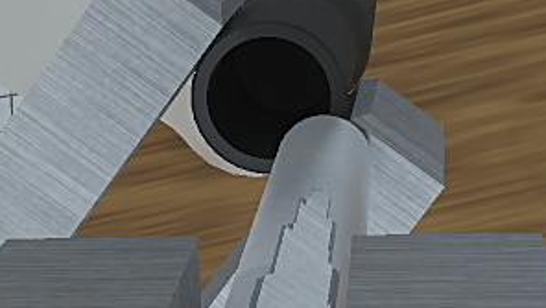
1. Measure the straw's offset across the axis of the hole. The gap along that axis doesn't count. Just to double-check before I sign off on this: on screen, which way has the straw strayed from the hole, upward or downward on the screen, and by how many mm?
Downward, 6.5 mm
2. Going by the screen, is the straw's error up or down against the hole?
The error is down on the screen.
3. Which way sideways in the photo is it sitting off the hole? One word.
right
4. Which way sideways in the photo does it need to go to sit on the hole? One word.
left
